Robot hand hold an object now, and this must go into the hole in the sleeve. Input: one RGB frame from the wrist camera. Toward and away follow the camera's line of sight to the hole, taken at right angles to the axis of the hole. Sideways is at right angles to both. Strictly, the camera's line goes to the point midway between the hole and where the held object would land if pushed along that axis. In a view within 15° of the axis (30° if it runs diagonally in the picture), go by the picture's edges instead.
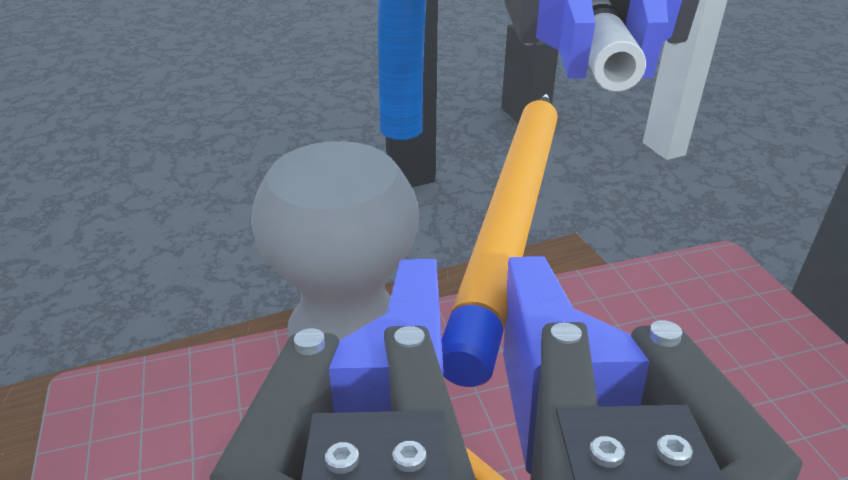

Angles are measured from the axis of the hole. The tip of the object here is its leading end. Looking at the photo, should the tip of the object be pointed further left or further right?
It should be pointed further left.

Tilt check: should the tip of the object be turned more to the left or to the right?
left

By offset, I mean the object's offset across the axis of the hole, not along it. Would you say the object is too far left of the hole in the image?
Yes

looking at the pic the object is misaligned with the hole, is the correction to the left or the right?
to the right
